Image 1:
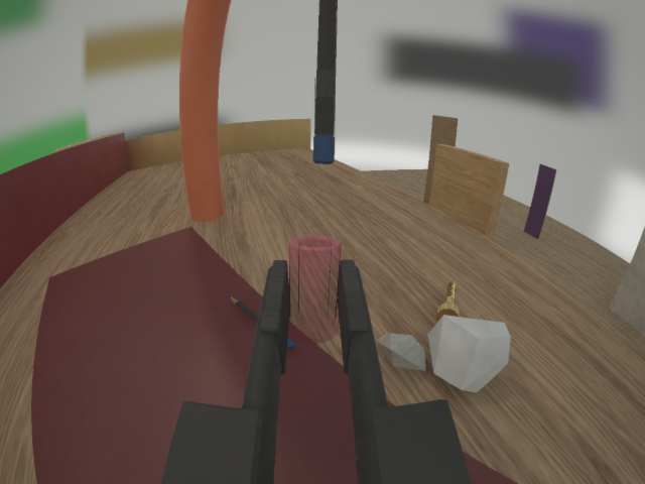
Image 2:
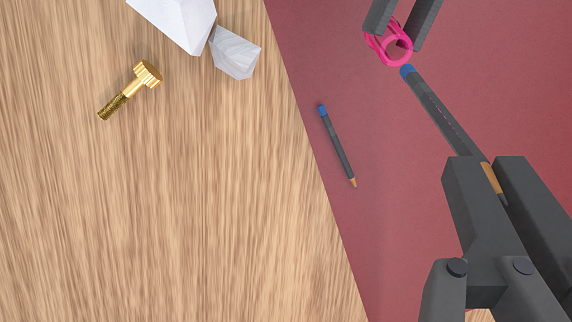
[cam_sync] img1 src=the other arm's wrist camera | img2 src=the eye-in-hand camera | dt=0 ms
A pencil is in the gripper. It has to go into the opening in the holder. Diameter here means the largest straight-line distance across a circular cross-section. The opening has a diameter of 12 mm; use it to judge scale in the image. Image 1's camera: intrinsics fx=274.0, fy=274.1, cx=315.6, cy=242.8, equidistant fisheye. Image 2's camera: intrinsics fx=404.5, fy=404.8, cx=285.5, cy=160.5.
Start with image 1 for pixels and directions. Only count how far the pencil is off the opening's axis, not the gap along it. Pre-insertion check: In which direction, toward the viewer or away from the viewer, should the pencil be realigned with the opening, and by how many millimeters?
Toward the viewer, 1.1 mm

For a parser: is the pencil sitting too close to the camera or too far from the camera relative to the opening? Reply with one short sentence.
It is too far from the camera.

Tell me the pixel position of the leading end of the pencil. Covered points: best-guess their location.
(323, 164)

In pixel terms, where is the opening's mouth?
(315, 241)

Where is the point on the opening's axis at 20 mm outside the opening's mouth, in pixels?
(317, 185)

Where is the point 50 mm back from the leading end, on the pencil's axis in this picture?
(327, 31)

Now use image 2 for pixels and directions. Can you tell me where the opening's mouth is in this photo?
(396, 50)

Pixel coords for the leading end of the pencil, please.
(406, 69)

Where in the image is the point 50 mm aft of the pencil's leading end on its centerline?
(441, 116)

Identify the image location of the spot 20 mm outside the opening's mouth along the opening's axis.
(406, 63)

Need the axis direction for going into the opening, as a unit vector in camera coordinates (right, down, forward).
[-0.03, -0.56, 0.83]

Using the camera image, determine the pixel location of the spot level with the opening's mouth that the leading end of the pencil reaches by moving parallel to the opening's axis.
(392, 51)

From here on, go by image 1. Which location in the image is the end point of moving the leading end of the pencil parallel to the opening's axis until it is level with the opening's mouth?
(320, 240)

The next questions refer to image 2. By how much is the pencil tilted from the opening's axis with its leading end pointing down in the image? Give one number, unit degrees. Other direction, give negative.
0
